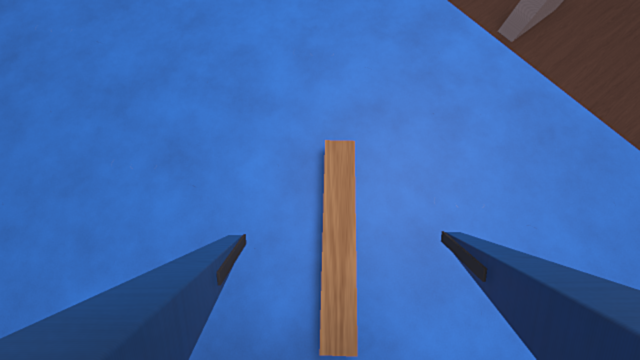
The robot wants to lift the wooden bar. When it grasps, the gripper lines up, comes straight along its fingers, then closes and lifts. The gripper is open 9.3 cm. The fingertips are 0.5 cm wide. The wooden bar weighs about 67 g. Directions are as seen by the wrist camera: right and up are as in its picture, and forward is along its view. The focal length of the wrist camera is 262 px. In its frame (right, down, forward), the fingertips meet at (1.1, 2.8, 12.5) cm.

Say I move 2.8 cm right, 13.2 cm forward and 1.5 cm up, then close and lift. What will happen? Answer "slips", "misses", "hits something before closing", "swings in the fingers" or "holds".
holds

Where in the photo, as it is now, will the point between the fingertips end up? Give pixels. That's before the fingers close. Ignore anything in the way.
(359, 192)

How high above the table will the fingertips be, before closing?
1.3 cm

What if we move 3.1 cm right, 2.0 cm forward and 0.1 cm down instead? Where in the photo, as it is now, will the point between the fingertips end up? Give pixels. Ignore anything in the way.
(396, 231)

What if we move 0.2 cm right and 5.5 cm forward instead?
(339, 220)

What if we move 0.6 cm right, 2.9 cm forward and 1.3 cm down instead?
(348, 248)

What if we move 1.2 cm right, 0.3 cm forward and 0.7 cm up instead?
(367, 221)
